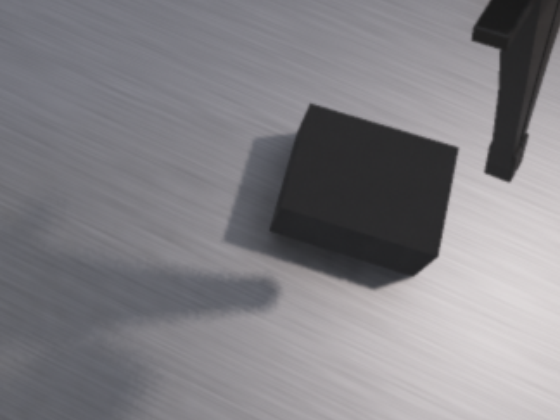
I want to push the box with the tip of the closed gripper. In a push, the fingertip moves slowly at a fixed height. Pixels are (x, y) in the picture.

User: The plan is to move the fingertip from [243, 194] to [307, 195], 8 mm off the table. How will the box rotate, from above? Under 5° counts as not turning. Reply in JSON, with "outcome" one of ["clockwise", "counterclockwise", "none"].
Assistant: {"outcome": "none"}
